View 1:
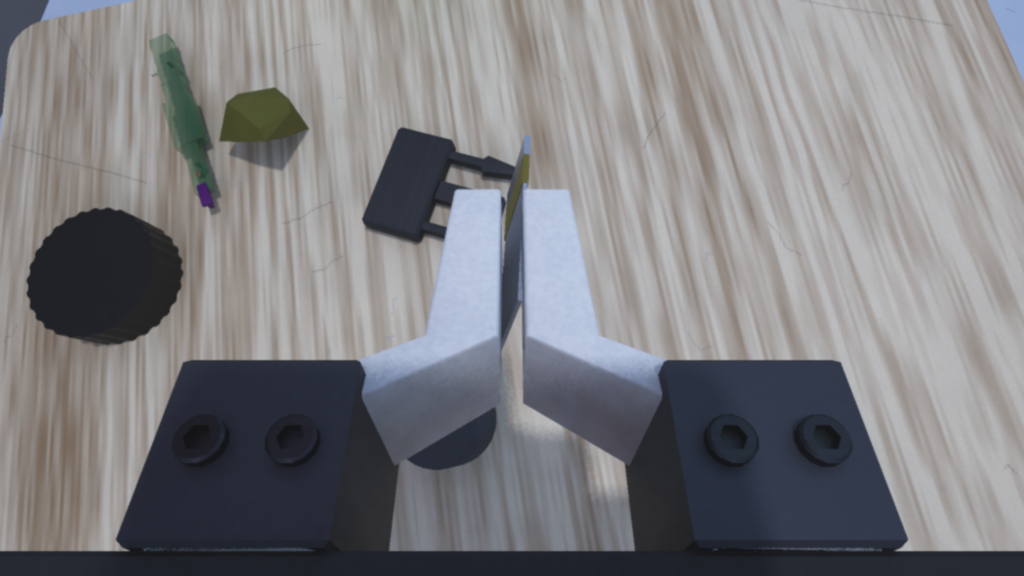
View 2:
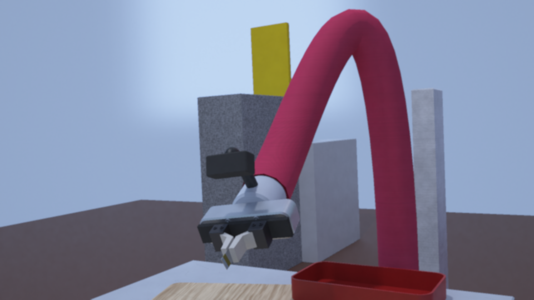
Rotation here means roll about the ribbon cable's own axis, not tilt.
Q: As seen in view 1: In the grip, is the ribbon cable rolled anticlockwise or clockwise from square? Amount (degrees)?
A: clockwise, 12°
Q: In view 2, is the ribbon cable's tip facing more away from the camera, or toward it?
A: toward
